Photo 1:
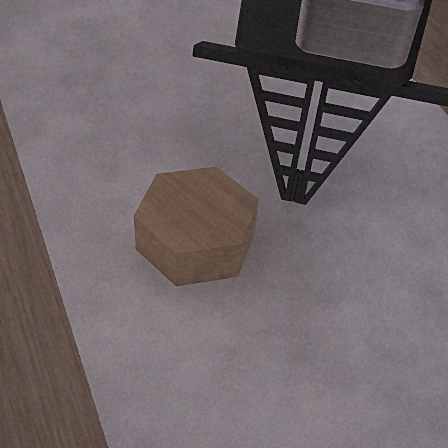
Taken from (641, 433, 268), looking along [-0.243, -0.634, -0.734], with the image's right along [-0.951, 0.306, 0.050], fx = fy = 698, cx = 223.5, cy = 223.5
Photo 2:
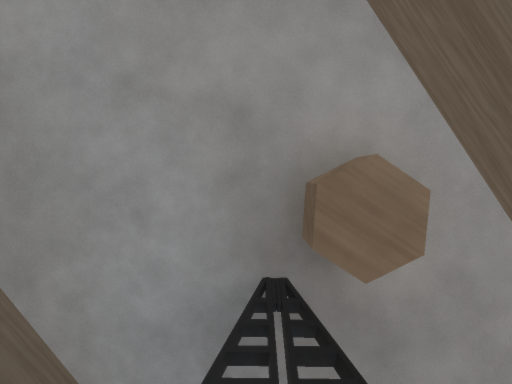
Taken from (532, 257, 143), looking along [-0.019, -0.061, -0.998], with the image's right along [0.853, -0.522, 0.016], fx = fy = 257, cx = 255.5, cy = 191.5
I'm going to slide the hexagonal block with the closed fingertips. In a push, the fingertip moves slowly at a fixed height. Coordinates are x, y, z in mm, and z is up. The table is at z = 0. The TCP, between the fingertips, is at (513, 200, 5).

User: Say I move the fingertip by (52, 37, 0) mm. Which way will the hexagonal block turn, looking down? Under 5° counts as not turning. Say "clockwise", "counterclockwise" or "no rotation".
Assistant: clockwise

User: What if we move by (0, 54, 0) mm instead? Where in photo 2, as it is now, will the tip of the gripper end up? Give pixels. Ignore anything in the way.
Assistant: (222, 198)
